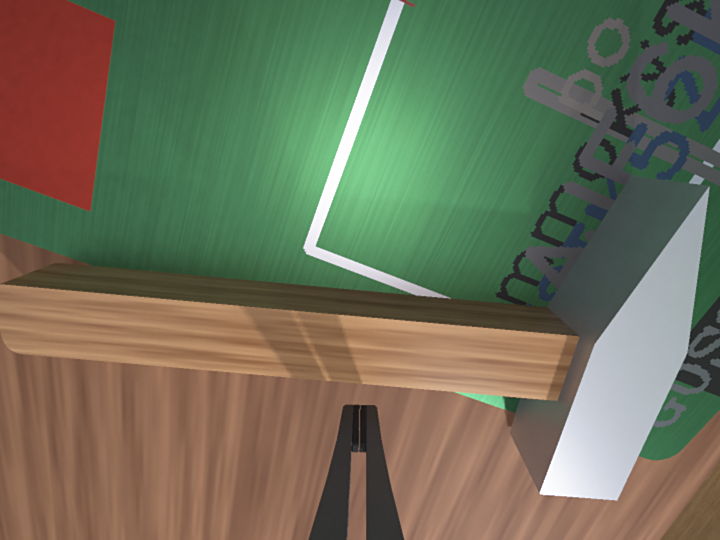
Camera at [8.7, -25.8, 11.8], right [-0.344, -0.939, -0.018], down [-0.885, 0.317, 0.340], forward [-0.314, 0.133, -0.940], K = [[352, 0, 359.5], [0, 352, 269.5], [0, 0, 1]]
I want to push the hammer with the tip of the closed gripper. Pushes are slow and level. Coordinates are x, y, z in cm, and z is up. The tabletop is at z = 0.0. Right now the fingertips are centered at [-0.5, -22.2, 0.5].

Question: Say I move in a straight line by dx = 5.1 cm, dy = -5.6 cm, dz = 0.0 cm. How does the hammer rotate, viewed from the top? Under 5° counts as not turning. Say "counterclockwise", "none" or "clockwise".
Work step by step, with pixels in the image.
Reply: The push goes from [360, 408] to [464, 245].
In the image, it goes mostly up.
The center of mass is at [562, 366]. Projected to the push's height, it's at [551, 352].
The push's line passes left of the center of mass.
Pushing up, left of the center of mass, turns it clockwise.
Answer: clockwise
